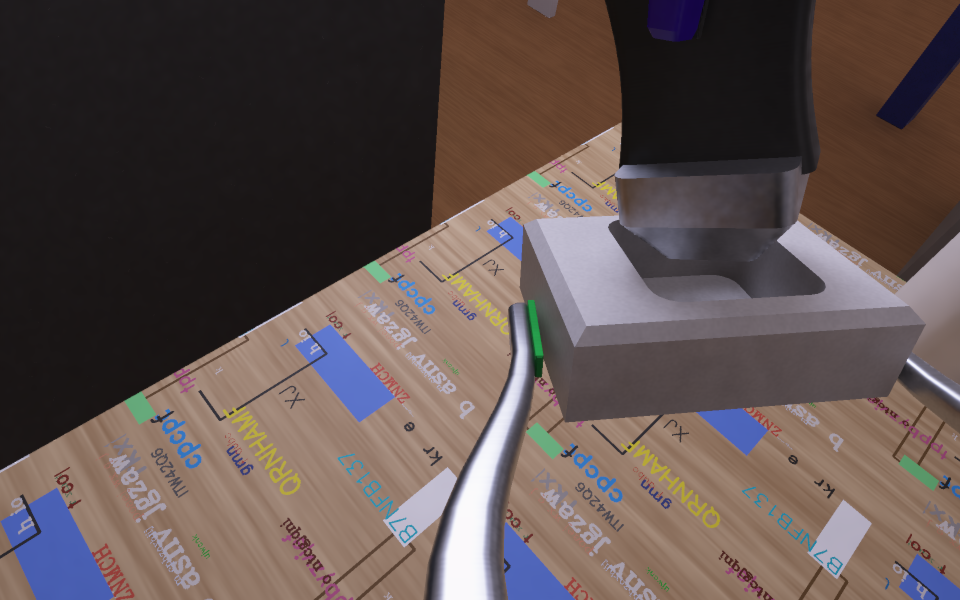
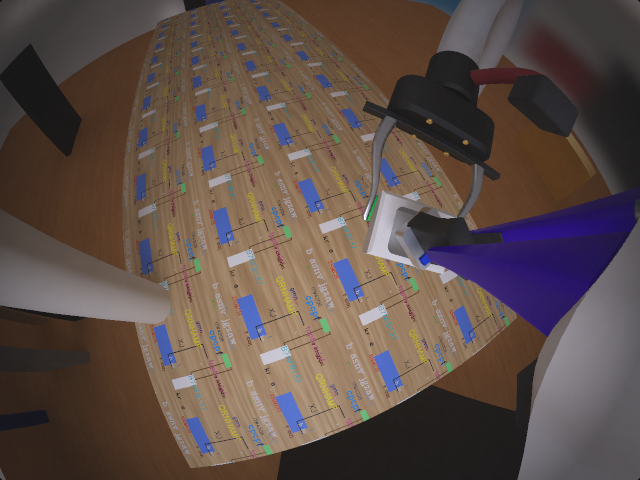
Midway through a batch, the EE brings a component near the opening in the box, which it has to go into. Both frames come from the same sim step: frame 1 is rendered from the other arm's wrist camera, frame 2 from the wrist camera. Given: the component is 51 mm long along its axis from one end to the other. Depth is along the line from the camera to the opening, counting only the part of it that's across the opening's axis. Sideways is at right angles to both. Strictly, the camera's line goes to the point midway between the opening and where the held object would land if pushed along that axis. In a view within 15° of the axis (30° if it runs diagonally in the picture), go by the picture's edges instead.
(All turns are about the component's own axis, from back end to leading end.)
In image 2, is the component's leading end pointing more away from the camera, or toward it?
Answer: away
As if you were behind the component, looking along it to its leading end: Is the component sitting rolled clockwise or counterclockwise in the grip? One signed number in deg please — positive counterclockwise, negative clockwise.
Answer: 17
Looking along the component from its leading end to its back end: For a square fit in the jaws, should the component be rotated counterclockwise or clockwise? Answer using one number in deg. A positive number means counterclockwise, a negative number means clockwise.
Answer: 17
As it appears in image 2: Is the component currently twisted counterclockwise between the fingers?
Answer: yes
